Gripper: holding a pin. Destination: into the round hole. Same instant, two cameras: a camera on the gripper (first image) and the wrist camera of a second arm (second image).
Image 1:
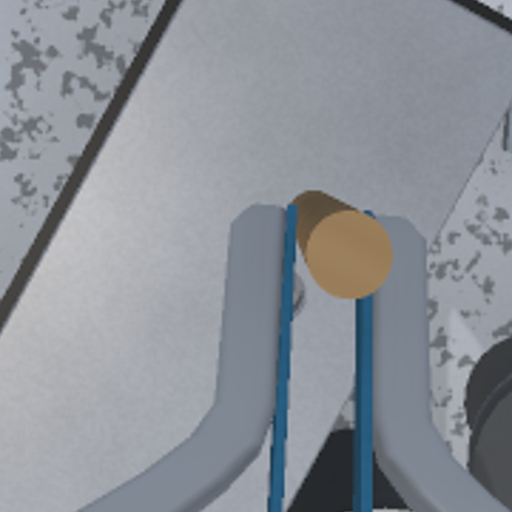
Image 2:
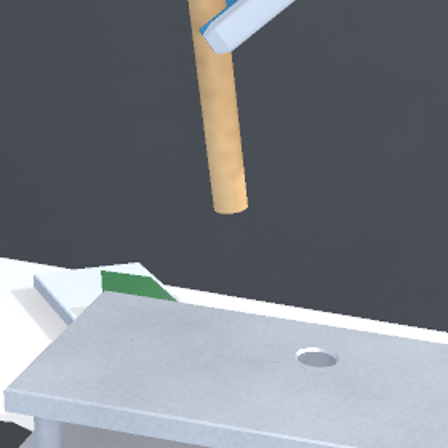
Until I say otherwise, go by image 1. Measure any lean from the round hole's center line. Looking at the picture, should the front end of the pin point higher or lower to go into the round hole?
higher
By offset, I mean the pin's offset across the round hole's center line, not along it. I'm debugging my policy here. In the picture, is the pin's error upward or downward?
Upward
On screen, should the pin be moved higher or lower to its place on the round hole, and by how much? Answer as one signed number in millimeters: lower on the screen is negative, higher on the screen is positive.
-17.3 mm
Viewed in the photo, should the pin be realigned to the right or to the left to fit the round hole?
Left
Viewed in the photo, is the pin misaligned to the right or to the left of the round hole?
Right
